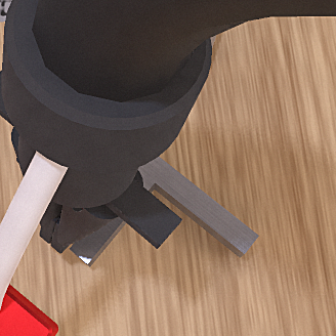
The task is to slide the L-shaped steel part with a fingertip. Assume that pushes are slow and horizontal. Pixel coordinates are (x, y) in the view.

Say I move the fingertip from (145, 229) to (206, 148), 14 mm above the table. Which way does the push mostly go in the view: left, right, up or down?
up

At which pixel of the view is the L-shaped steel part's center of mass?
(160, 210)

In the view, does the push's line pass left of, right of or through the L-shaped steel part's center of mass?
Through it

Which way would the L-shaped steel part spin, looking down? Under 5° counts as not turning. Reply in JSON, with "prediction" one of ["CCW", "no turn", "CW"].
{"prediction": "no turn"}
